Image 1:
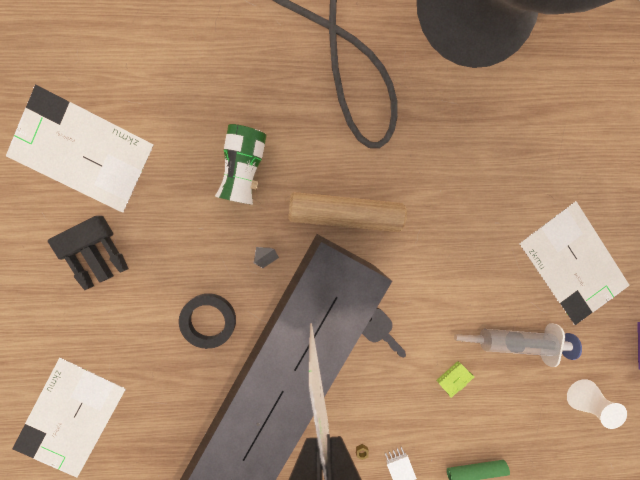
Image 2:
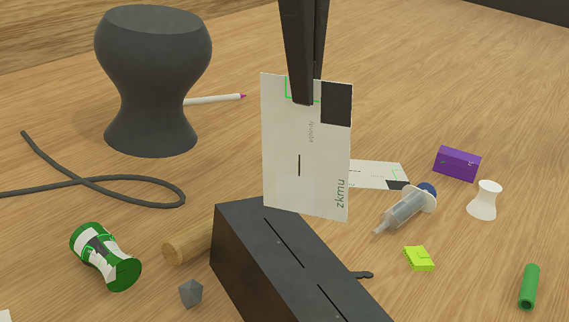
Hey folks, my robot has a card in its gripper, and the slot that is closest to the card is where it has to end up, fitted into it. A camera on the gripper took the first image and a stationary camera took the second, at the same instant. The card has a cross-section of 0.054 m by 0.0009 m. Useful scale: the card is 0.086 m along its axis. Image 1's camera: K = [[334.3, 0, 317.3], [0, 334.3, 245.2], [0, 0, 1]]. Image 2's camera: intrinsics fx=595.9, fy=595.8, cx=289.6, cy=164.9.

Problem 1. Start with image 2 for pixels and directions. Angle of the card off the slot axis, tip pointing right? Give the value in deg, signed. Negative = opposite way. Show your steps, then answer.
Tip at (304, 213)
50 mm back along its center line: (304, 138)
If it were straight, that would be at (317, 141)
The difference has a component of 13.2 px left
At about 1.76 px/mm, that's 13.2 / 1.76 = 7.5 mm
Its rear end leans asin(7.5 / 50) = 9° that way, so its tip points right
=> 9

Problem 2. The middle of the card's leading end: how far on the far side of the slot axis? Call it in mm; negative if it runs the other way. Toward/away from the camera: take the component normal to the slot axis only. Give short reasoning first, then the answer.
Image 2: tip at (304, 213), slot at (283, 241)
Image 1: tip at (319, 371), slot at (315, 334)
Let g be the gap along the axis, d the offset away from image 2's camera, and s the offset to the right in image 2
s ≈ 9.8 mm
In image 2 it looks 18.7 mm out along the axis: 0.8 g + 0.59 d - 0.01 s = 18.7
In image 1 it looks -0.6 mm across the axis (right is positive): 0.94 d + 0.33 s = -0.6
Solving: g = 26.5 mm, d = -4.1 mm
=> -4.1

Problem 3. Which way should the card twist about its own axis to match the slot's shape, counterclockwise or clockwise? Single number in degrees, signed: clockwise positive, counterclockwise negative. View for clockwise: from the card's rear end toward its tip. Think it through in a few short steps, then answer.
Across its tip, its midline runs from (265, 205) to (344, 222)
Matched to the slot, that would run from (284, 195) to (326, 234)
So it's rolled about 38° counterclockwise
=> 38

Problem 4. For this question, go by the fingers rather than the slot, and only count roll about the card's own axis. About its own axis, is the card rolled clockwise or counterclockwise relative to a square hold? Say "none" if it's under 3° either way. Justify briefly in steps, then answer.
Across its tip, its midline runs from (265, 205) to (344, 222)
Square in the fingers, that would run from (267, 203) to (342, 224)
So it's rolled about 6° counterclockwise
=> Counterclockwise

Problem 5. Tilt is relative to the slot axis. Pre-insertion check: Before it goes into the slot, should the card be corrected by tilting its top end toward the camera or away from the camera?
Its top end should be tilted 2° toward the camera.
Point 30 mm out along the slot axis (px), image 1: (318, 356)
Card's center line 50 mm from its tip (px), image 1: (321, 416)
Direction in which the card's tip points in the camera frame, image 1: [-0.02, 0.02, 1.00]
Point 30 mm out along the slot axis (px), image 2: (289, 202)
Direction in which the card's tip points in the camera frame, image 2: [0.00, 0.89, 0.45]
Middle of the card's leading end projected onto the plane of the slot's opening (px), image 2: (297, 248)
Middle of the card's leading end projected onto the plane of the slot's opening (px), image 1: (316, 350)
